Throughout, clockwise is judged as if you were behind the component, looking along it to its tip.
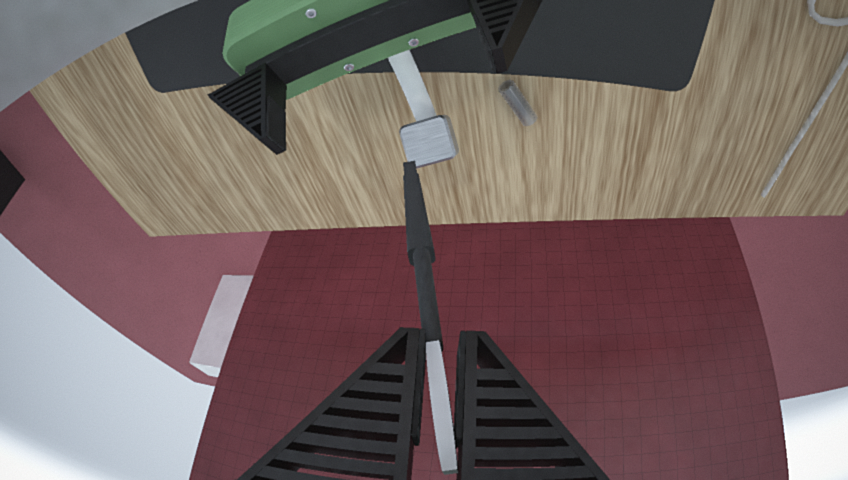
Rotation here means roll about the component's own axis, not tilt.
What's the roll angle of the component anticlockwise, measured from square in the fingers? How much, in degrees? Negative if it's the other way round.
5.2
